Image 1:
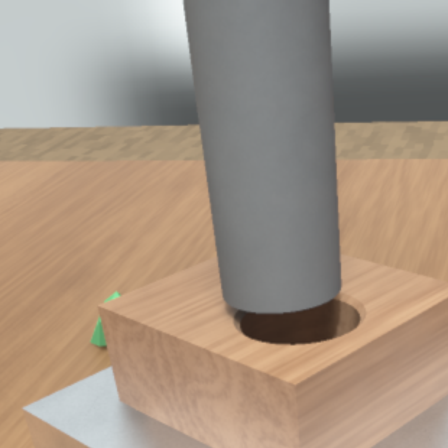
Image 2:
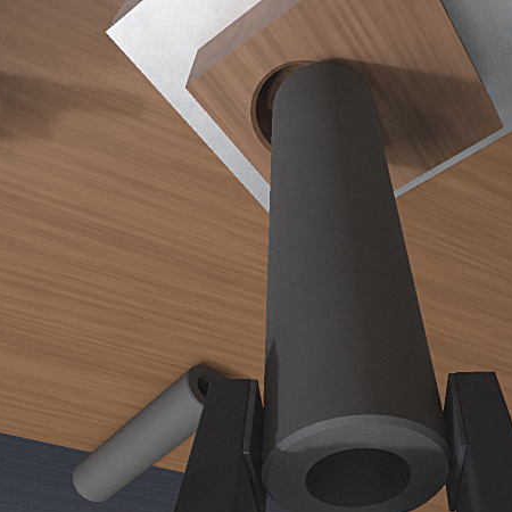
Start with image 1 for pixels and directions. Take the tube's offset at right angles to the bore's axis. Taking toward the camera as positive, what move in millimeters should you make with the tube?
5 mm
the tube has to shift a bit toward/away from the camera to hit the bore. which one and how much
toward, 5 mm
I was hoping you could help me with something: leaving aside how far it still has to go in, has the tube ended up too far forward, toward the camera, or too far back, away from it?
back
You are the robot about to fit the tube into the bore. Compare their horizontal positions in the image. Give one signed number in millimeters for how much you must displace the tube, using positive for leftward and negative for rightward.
-4 mm
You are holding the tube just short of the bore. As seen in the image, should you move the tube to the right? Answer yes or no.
Yes
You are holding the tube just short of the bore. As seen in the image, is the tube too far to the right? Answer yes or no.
No
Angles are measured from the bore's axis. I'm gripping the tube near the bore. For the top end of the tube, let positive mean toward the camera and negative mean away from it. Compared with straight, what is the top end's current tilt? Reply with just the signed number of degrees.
-1.6
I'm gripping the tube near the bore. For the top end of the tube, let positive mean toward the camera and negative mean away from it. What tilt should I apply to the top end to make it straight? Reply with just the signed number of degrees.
1.6
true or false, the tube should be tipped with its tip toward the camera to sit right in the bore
false
